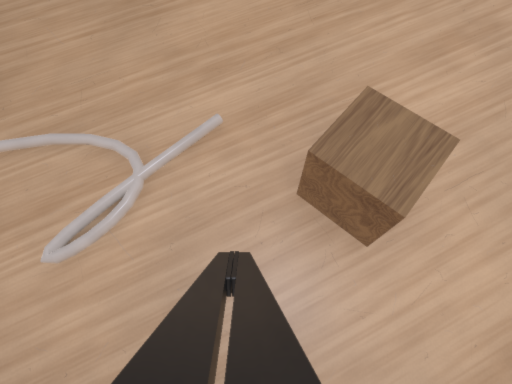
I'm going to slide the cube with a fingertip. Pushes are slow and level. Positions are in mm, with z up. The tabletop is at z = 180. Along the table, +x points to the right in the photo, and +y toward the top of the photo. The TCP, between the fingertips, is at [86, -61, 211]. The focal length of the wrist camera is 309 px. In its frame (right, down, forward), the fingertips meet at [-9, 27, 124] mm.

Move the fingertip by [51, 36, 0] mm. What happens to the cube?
It slides along with almost no turn.

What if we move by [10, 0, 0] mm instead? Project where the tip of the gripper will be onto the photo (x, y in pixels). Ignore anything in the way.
[258, 259]

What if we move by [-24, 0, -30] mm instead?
[191, 271]

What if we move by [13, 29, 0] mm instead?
[266, 193]

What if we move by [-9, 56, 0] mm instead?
[219, 141]

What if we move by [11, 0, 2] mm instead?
[262, 257]
